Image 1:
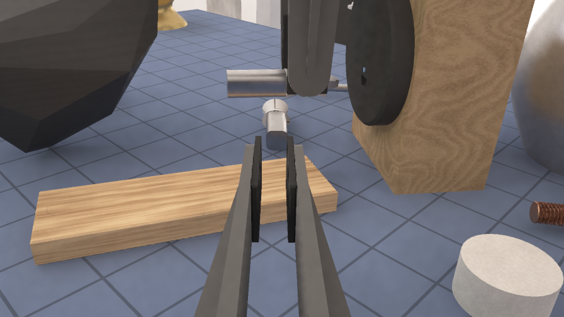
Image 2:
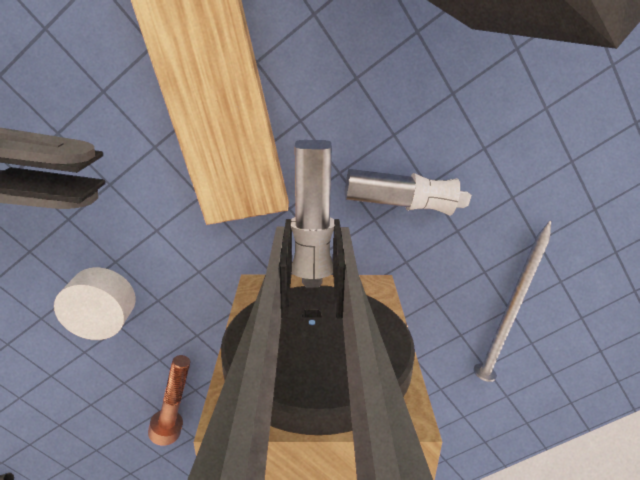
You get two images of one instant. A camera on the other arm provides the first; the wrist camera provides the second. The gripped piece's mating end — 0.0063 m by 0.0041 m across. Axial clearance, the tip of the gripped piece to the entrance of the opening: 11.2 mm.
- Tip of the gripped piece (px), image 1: [337, 82]
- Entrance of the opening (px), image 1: [363, 81]
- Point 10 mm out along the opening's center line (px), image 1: [340, 82]
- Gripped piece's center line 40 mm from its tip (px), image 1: [240, 83]
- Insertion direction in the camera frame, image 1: [0.99, -0.04, 0.15]
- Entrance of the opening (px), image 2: [312, 313]
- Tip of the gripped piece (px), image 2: [312, 284]
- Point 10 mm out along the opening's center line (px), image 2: [312, 287]
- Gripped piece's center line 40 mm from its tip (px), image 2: [313, 163]
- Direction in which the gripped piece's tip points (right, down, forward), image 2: [-0.01, 0.89, 0.45]
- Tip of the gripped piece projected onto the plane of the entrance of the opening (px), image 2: [312, 313]
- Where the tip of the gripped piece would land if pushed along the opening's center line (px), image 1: [363, 81]
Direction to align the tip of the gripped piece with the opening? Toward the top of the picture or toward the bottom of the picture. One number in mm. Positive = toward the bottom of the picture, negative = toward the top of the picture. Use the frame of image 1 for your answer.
0.0
